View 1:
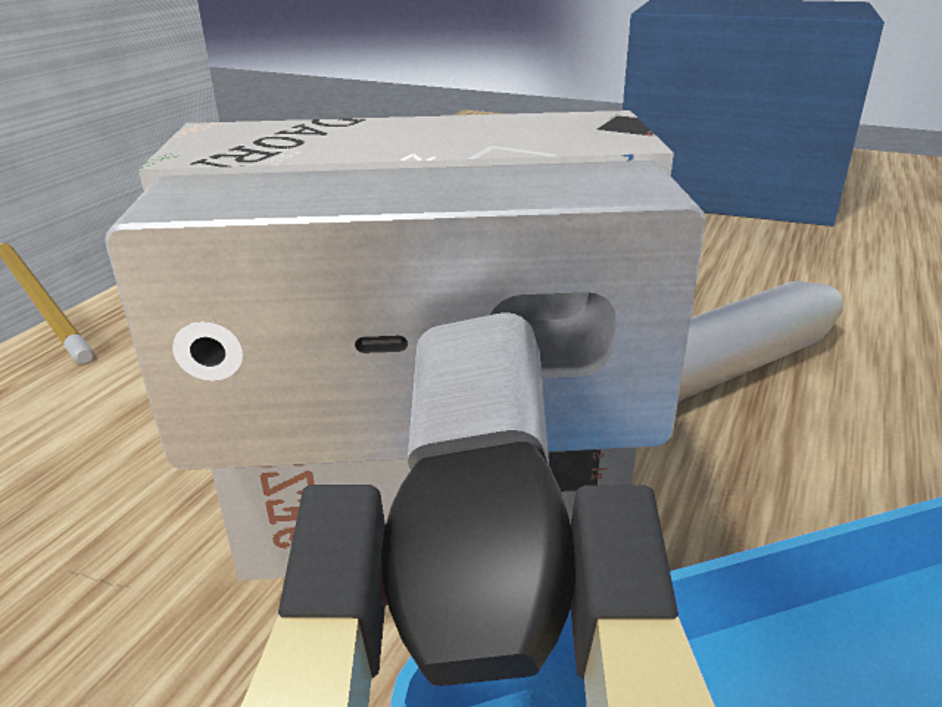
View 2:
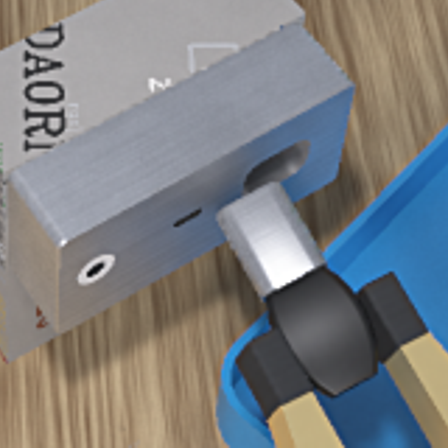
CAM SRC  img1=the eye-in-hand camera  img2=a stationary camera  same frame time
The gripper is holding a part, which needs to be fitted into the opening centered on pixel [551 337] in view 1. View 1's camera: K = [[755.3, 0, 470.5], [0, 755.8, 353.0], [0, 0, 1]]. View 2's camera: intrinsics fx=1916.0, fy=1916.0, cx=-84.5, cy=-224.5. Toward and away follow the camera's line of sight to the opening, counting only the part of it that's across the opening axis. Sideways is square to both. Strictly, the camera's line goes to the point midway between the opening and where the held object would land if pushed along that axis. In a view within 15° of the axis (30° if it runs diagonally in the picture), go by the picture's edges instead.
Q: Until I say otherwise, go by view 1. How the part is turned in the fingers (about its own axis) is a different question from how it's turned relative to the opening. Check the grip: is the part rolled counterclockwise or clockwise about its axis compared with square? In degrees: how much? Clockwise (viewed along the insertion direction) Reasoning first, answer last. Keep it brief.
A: Across its tip, its midline runs from (426, 358) to (533, 337)
Square in the fingers, that would run from (423, 348) to (534, 348)
So it's rolled about 15° counterclockwise
So: counterclockwise, 15°
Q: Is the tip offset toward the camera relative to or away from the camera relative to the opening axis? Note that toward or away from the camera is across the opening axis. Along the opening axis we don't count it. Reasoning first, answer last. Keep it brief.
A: View 1: tip at (478, 348), opening at (551, 337)
View 2: tip at (247, 200), opening at (276, 168)
Let g be the gap along the axis, d the offset away from view 1's camera, and s the offset to the right in view 1
s ≈ -12.3 mm
In view 1 it looks -1.8 mm out along the axis: 0.52 g + 0.85 d + 0.08 s = -1.8
In view 2 it looks 1.6 mm out along the axis: 0.92 g + 0.38 d + 0.08 s = 1.6
Solving: g = 4.3 mm, d = -3.6 mm
So: toward
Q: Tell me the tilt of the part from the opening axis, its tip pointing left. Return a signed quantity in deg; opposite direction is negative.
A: -7
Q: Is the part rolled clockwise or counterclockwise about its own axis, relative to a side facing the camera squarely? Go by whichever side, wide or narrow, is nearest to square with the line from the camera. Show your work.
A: Across its tip, its midline runs from (426, 358) to (533, 337)
Square to the camera, that would run from (423, 348) to (534, 348)
So it's rolled about 15° counterclockwise
So: counterclockwise
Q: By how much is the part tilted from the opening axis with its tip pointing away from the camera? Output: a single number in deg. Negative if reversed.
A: -12
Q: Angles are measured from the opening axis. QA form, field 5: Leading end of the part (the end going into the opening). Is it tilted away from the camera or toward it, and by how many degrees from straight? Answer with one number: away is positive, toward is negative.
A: -12°
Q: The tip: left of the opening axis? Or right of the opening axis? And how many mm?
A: left, 12.3 mm
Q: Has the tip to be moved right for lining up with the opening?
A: yes
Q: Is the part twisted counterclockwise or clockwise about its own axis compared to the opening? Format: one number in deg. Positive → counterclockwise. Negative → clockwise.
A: 15
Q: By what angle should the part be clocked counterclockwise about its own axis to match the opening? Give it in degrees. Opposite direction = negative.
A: -15
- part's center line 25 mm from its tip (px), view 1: (479, 471)
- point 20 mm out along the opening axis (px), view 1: (572, 403)
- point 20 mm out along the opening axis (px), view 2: (323, 224)
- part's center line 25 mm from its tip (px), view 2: (296, 285)
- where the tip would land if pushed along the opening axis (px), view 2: (238, 188)
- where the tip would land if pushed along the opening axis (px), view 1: (477, 335)
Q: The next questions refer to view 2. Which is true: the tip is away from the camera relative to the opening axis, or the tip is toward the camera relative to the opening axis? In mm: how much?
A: toward, 6.0 mm
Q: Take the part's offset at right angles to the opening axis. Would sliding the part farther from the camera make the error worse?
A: No
